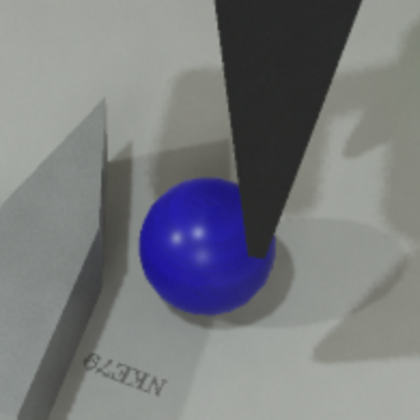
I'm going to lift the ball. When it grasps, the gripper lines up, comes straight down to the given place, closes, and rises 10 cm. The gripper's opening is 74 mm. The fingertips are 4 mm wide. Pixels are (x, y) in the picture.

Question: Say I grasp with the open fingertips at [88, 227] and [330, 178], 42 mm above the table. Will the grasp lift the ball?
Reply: No.
